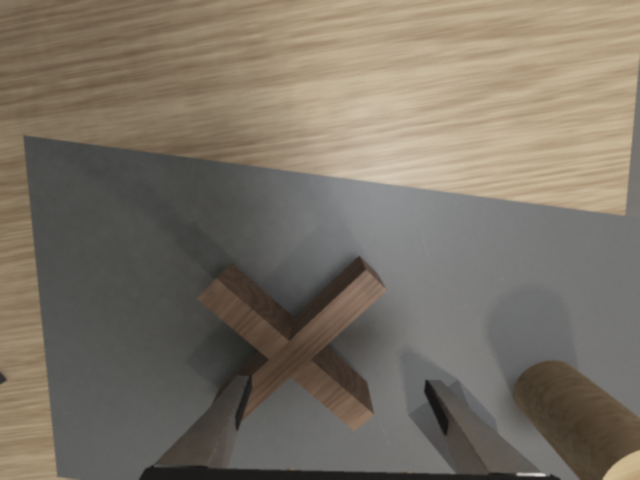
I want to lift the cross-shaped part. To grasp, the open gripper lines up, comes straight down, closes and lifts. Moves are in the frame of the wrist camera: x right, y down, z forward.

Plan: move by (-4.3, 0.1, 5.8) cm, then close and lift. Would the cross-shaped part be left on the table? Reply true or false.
false

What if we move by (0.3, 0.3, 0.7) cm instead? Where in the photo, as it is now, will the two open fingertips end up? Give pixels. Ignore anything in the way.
(261, 381) and (424, 384)

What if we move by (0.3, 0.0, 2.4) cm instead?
(267, 360) and (413, 363)
